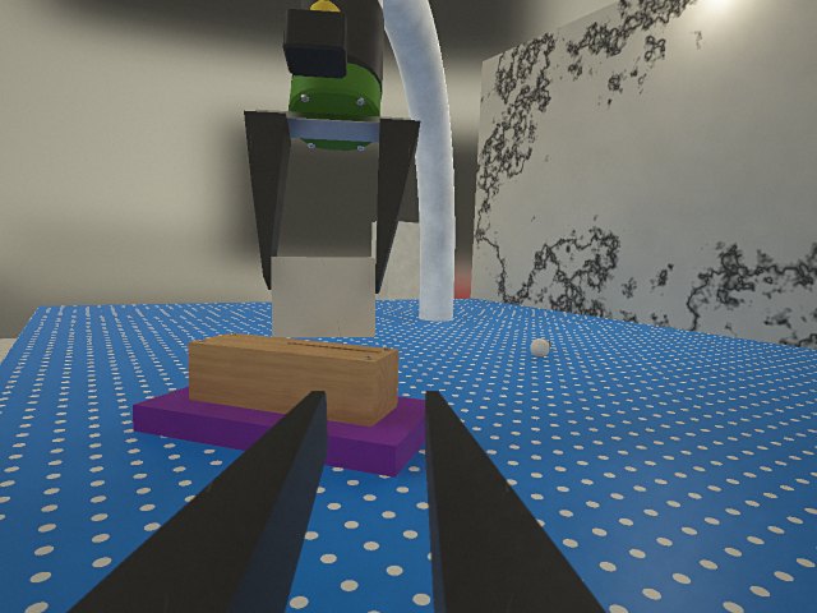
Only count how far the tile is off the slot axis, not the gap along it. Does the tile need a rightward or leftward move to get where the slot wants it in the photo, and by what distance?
Rightward, 5.4 mm
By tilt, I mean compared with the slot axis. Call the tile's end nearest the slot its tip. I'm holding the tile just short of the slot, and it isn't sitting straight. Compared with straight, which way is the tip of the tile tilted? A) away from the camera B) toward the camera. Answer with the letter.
B
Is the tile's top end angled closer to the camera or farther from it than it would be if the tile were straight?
It's angled farther from the camera.
